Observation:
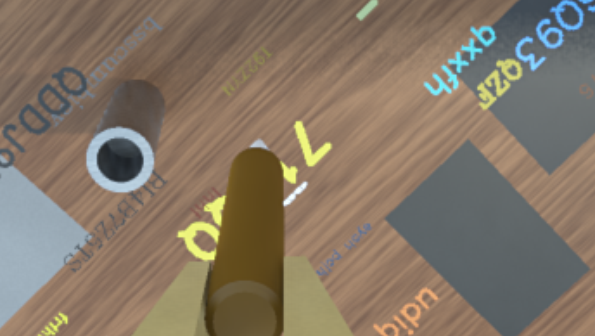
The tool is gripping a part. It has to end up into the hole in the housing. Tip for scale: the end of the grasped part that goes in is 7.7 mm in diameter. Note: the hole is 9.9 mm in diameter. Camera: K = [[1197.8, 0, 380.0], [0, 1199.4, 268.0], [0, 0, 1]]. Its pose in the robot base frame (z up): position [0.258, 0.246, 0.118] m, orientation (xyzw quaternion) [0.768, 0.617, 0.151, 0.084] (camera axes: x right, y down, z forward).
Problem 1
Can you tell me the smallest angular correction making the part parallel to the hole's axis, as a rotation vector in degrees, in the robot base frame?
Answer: [-3, 1, 0]
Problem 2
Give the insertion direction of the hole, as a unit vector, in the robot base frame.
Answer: [0.00, 0.00, -1.00]
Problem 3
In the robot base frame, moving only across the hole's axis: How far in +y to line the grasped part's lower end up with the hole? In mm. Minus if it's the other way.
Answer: -30.3
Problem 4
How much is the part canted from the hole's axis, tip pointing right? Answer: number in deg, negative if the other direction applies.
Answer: 3
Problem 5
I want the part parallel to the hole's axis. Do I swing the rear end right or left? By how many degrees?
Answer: right, 3 degrees
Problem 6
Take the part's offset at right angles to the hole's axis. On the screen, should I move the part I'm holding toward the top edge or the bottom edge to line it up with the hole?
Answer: bottom
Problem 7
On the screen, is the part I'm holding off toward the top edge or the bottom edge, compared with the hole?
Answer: top
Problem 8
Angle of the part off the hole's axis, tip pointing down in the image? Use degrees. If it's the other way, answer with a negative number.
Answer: 1
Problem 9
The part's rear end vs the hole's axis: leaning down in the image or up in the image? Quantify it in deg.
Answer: up, 1 degree
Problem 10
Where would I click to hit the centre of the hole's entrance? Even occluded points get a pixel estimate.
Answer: (120, 160)
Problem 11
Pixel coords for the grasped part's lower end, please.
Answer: (259, 143)
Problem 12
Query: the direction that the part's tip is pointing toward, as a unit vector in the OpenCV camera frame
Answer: [-0.08, -0.30, 0.95]
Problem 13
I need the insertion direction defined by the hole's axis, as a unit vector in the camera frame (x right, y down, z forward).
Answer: [-0.13, -0.31, 0.94]
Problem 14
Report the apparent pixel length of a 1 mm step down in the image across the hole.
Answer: 4.6
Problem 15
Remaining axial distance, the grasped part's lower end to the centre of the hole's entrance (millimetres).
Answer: Unclear from nearly end-on: about 17 to 44 mm. A look from the side would help.
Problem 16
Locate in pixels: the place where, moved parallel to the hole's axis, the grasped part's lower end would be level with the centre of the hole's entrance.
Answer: (253, 107)
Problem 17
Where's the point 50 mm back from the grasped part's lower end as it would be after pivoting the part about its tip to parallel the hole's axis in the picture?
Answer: (270, 217)
